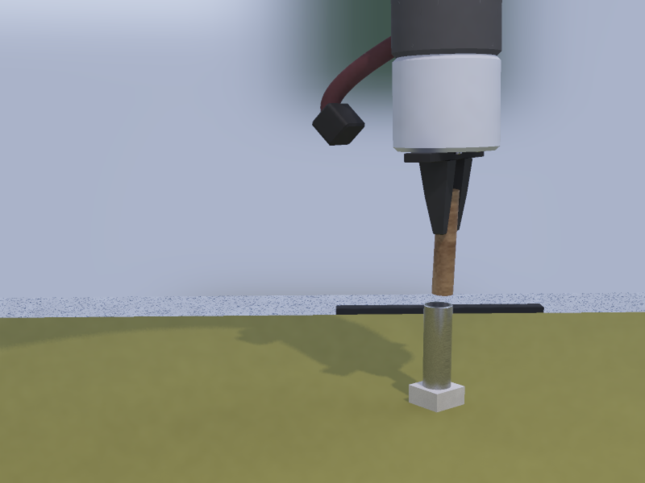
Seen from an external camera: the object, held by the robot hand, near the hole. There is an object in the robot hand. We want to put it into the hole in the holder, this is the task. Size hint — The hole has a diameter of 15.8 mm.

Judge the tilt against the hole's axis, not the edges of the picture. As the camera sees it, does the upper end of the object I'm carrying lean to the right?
Yes

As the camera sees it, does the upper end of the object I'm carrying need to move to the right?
No

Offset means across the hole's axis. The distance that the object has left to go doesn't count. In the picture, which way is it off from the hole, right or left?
right

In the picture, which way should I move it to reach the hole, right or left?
left
